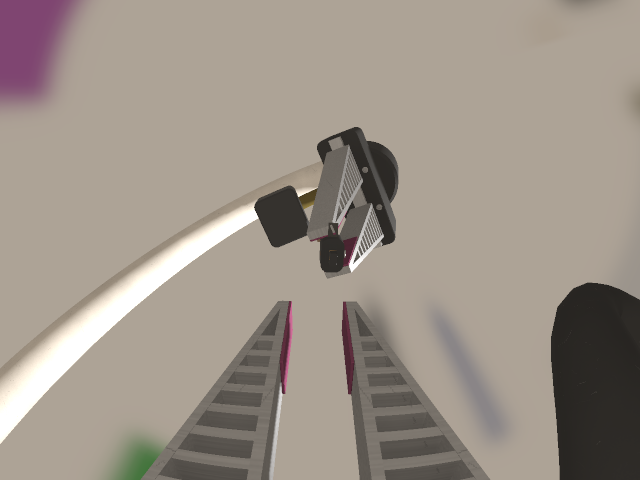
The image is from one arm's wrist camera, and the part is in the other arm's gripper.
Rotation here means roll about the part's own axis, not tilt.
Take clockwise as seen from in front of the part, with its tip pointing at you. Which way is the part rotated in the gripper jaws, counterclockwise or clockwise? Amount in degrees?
25° clockwise
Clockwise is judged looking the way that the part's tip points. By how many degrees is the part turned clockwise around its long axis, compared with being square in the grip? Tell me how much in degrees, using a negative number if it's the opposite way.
-25
